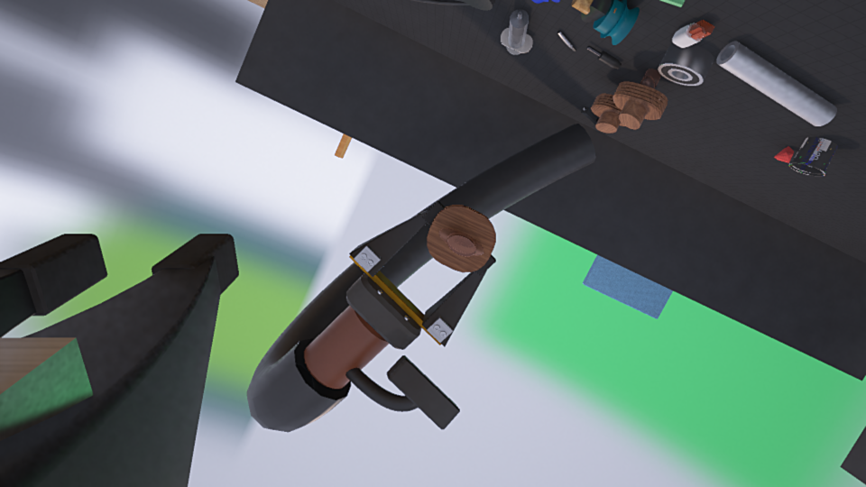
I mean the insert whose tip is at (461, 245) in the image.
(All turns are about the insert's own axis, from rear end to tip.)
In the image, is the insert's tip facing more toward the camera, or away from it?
toward
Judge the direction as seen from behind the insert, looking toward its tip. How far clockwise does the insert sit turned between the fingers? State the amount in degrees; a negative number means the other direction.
19
